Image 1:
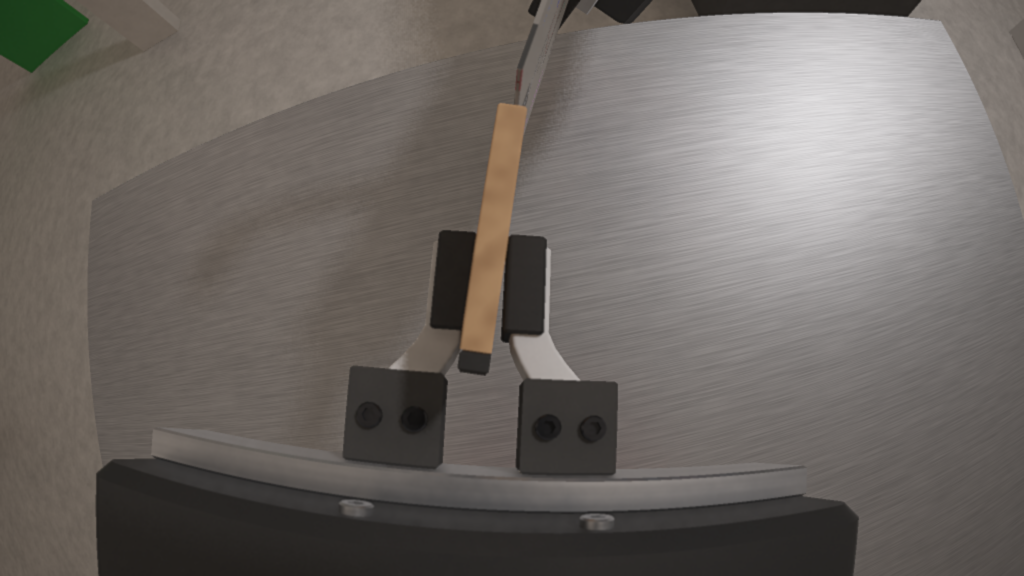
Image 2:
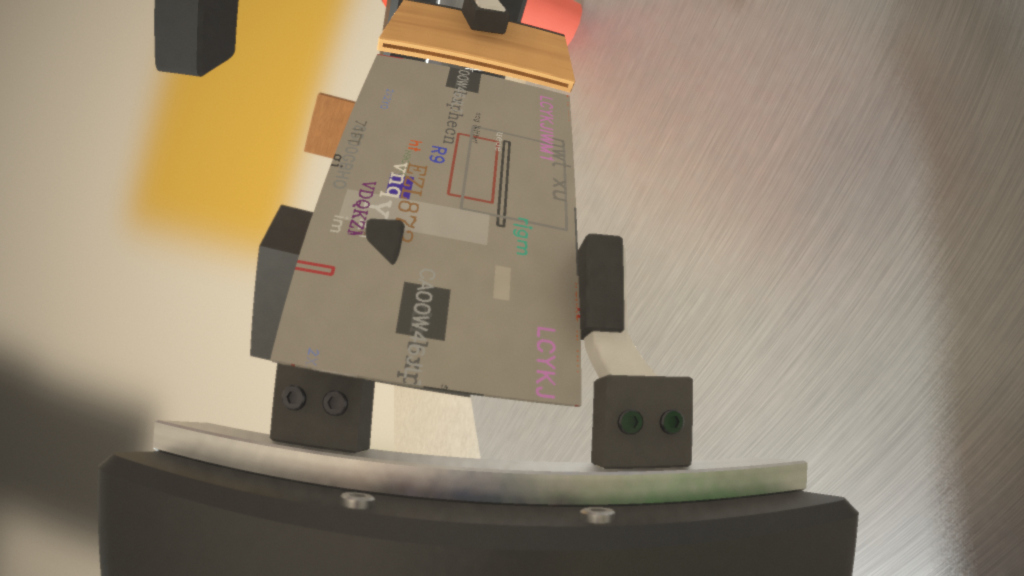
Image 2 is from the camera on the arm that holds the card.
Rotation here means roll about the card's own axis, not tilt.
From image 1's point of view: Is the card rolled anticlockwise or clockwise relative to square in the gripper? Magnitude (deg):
Anticlockwise, 11 deg

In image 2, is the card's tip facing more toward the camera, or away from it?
Away
